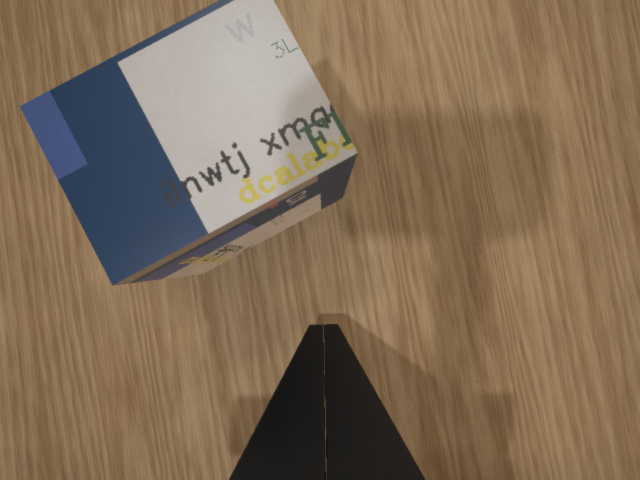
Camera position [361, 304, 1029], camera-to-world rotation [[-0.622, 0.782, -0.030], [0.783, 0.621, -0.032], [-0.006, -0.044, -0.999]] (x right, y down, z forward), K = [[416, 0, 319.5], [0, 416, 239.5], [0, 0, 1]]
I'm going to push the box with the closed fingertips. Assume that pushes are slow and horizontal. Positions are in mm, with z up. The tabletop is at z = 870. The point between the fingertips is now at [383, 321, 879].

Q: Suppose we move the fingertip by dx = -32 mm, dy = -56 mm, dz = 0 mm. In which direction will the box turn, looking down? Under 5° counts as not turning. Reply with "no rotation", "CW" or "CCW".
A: CCW
